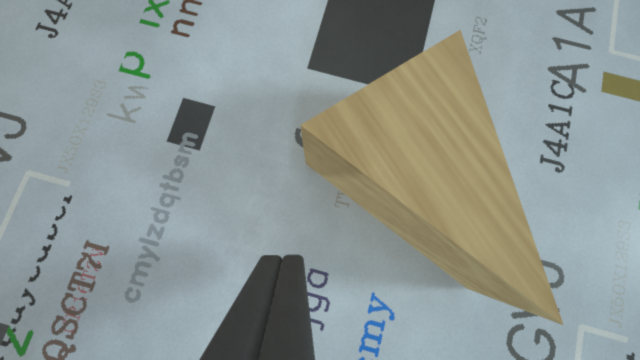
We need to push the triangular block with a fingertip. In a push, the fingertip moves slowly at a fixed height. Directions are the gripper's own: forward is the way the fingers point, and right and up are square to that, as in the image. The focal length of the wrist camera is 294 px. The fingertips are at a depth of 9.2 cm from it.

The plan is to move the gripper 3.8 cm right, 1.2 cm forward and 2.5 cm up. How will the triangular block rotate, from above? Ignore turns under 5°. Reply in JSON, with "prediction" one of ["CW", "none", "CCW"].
{"prediction": "none"}

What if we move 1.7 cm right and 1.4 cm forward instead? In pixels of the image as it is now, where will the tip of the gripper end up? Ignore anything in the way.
(333, 247)

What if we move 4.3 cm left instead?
(143, 271)

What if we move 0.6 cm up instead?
(282, 252)
